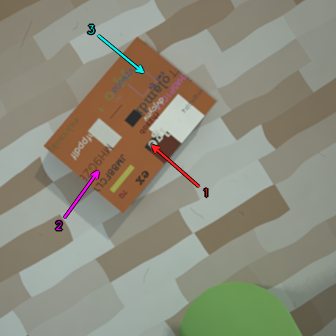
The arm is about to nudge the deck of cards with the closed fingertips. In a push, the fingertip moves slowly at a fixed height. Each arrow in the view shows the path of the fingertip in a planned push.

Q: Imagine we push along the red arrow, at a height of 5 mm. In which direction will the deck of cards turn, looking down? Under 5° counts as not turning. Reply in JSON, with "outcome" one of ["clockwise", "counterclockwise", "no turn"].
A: {"outcome": "no turn"}
